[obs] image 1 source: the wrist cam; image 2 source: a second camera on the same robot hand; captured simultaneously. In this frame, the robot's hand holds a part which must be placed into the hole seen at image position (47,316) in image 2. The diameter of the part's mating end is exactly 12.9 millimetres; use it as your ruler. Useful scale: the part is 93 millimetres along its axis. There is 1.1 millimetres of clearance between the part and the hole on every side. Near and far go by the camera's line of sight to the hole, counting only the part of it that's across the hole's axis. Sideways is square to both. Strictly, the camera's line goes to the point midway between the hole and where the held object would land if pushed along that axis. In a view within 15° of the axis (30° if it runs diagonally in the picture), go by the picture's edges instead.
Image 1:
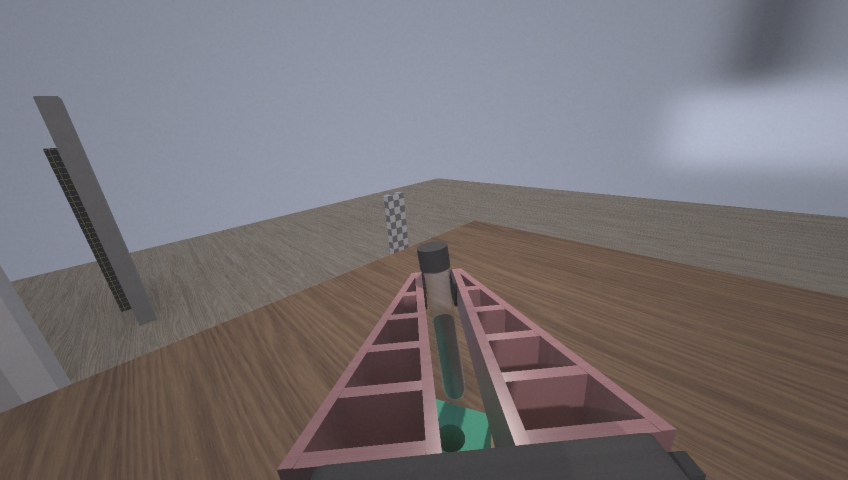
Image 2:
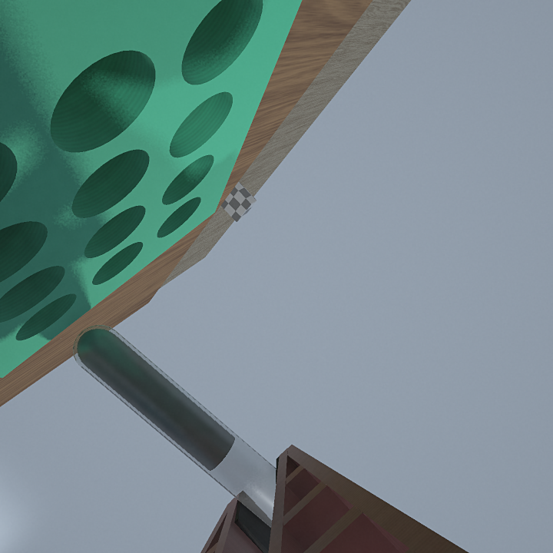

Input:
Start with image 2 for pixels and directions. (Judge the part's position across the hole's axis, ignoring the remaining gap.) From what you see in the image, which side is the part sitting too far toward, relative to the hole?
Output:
The right
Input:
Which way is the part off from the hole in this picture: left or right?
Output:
right
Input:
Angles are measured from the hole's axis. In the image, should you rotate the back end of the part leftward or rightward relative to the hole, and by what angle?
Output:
Leftward, 6°
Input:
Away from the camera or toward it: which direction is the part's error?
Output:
Away from the camera.
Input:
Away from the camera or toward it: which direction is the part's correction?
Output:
Toward the camera.
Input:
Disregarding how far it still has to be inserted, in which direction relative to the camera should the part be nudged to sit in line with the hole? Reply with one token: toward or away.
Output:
toward
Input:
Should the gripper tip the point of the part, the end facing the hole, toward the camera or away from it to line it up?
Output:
Away from it
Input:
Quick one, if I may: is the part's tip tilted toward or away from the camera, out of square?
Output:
Toward
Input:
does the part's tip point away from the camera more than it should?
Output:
no
